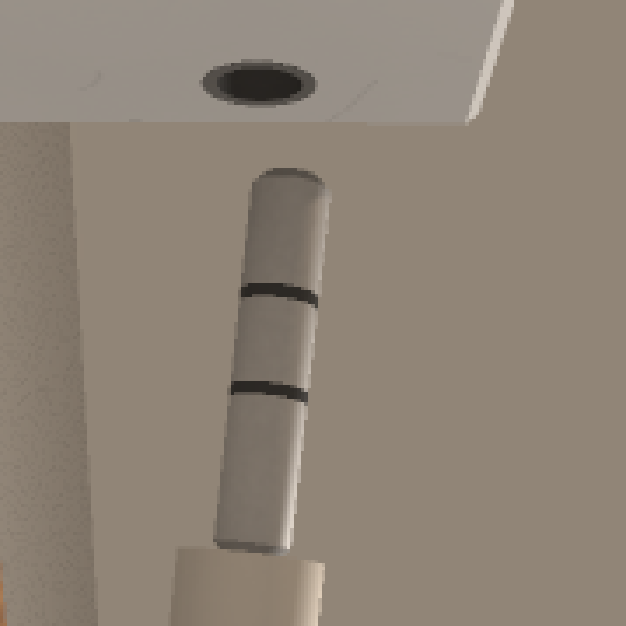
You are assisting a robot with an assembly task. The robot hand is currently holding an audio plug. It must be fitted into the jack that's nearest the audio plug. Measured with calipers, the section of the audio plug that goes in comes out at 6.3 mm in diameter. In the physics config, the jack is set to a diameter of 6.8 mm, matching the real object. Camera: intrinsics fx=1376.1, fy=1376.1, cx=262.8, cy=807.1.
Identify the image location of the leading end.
(292, 177)
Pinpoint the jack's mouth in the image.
(259, 84)
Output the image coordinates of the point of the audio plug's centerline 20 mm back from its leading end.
(264, 433)
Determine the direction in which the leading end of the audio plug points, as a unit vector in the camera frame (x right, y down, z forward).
[0.11, -0.99, -0.11]
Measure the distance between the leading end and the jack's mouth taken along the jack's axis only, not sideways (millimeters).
6.6
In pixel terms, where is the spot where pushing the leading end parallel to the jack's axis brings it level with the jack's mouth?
(293, 89)
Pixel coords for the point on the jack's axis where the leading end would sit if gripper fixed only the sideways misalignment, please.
(258, 173)
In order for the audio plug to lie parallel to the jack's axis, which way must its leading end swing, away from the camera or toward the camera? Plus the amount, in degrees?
1° toward
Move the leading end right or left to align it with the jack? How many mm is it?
2.7 mm left
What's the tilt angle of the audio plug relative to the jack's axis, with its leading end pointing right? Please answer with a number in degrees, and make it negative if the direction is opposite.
6
